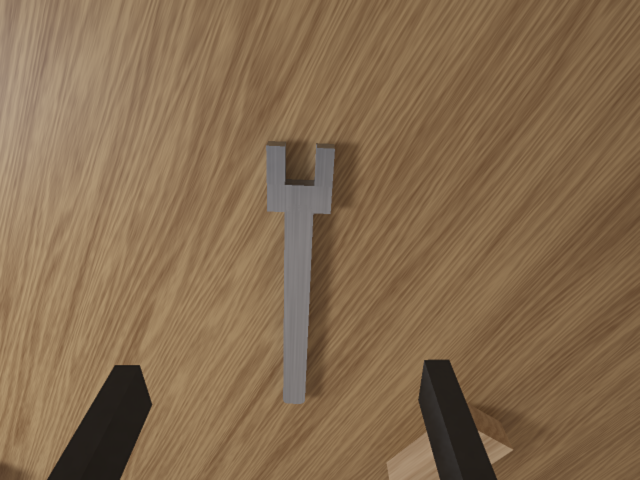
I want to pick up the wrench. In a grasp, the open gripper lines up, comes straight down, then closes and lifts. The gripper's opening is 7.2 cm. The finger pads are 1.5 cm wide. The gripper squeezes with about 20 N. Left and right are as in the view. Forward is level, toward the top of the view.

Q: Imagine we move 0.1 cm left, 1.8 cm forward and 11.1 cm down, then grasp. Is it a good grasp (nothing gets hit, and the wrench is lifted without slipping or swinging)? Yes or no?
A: Yes
